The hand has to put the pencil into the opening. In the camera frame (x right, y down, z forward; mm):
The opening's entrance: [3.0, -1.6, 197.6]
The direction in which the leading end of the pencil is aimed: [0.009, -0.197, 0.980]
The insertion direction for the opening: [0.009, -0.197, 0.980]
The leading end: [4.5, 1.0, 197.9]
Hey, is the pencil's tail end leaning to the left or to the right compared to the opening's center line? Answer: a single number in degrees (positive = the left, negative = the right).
0
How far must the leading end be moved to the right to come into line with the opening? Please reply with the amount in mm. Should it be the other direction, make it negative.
-2
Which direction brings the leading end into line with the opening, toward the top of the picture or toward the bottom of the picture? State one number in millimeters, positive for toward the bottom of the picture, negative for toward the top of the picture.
-3
